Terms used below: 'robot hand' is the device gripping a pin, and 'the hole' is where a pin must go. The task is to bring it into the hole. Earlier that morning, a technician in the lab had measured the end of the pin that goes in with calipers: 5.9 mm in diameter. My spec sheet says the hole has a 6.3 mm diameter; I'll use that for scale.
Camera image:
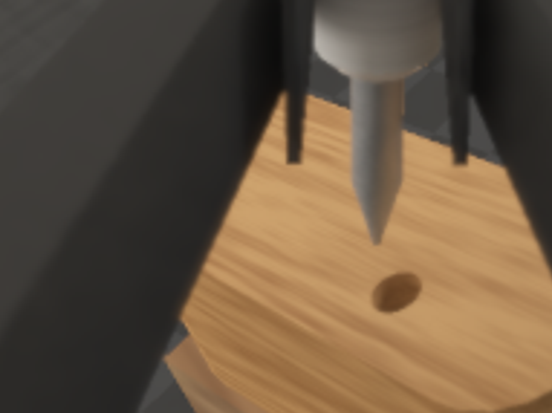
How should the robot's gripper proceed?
Swing the pin's tail end 21° left, pivoting on its bottom. Move the pin 1 mm to the near side. Then guide it straight in.

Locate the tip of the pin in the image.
(376, 243)

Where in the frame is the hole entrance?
(396, 292)

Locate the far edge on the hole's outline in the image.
(388, 276)

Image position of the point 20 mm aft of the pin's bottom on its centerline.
(377, 91)

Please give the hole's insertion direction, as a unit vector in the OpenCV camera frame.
[0.34, 0.82, 0.46]

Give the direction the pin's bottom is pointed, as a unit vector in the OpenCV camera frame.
[-0.01, 0.92, 0.40]

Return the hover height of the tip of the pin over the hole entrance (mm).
7

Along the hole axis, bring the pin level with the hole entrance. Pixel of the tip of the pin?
(397, 287)

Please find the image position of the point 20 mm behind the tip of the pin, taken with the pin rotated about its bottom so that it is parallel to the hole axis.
(312, 111)

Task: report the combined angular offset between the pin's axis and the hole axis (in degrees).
21
